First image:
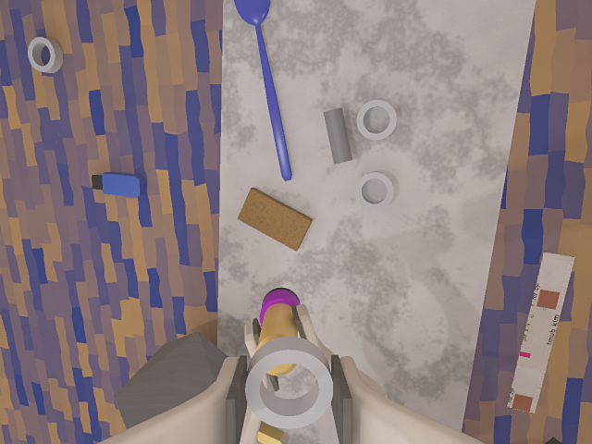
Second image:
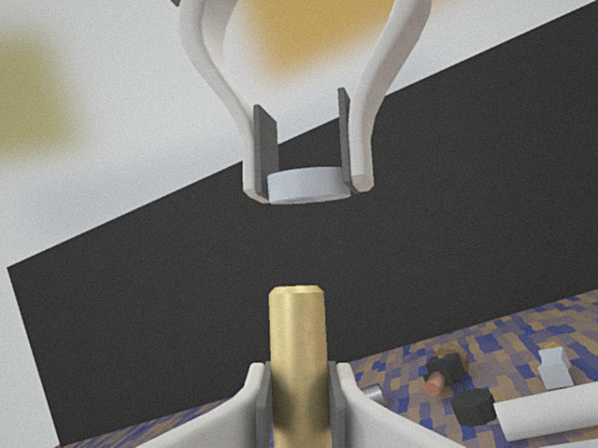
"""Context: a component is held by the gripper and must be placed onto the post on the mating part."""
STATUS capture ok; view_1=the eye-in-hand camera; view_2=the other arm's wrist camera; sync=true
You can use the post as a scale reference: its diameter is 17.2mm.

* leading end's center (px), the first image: (289, 374)
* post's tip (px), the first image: (277, 356)
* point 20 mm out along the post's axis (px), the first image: (276, 377)
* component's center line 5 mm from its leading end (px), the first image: (289, 383)
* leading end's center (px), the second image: (310, 200)
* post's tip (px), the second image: (296, 286)
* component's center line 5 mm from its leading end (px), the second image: (308, 185)
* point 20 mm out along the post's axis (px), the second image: (293, 224)
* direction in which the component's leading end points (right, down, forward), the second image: [0.09, 1.00, -0.01]
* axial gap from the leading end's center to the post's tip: 28.5 mm
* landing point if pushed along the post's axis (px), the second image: (314, 286)
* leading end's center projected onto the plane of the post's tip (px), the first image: (289, 344)

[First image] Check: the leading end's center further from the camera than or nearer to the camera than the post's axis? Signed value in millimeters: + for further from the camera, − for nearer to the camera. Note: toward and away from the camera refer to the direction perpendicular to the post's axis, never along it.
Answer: -5.0

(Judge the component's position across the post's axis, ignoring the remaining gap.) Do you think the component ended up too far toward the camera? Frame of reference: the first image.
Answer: Yes

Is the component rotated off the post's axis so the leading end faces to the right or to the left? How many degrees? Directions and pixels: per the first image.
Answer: 1 deg left

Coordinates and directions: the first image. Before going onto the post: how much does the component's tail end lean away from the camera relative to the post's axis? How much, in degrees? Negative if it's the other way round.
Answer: 9

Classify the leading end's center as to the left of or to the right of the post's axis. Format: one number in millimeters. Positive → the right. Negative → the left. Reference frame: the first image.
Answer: 4.3

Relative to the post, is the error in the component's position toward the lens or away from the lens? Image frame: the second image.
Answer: Away from the lens

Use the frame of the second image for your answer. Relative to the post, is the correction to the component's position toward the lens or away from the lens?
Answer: Toward the lens
